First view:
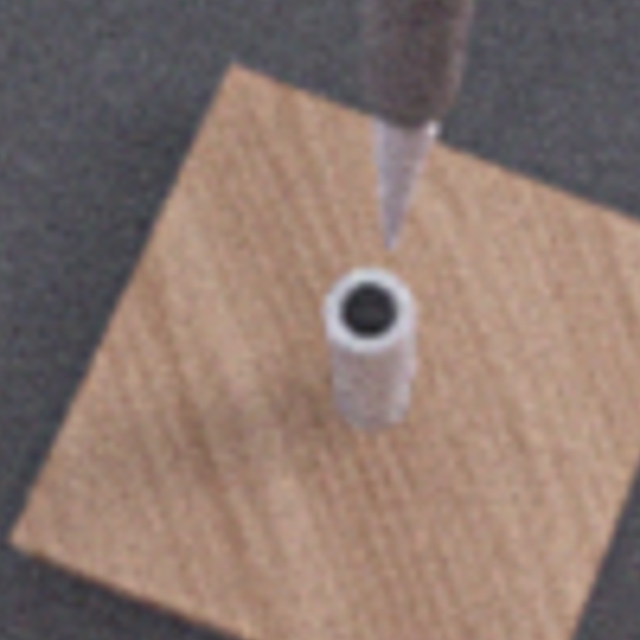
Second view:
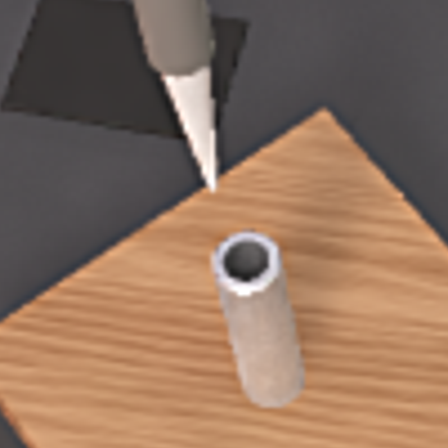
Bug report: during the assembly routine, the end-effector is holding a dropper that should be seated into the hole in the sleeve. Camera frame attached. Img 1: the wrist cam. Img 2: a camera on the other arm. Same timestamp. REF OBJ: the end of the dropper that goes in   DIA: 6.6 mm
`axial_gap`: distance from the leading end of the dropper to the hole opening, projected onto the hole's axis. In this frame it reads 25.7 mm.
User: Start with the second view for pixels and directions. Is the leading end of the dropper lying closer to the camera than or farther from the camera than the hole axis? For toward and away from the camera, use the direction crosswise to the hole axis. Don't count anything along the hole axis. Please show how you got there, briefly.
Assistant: The second view: leading end at (213, 185), hole at (246, 260)
The first view: leading end at (389, 244), hole at (368, 310)
Let g be the gap along the axis, d the offset away from the second view's camera, and s the offset to the right in the second view
s ≈ -2.1 mm
In the second view it looks 11.2 mm out along the axis: 0.49 g + 0.87 d + 0.01 s = 11.2
In the first view it looks 6.7 mm out along the axis: 0.28 g - 0.64 d + 0.71 s = 6.7
Solving: g = 25.7 mm, d = -1.6 mm
=> Closer
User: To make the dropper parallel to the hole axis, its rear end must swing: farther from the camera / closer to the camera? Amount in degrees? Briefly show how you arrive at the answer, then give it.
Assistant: If it were straight, the dropper would be seen about 31° from end-on
It's seen about 27° from end-on
Its rear end leans 31 - 27 = 4° closer to the camera, so its leading end points farther from the camera
=> Farther, 4°
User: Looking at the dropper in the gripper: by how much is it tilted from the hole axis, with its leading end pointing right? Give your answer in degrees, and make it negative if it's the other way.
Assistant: 0
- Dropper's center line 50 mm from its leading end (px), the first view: (415, 20)
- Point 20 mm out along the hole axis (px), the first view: (366, 258)
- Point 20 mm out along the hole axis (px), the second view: (230, 193)
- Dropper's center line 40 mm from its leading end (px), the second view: (178, 40)
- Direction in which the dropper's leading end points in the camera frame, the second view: [0.02, 0.50, 0.87]
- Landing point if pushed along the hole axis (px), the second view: (234, 272)
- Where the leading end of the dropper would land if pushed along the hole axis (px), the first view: (390, 314)
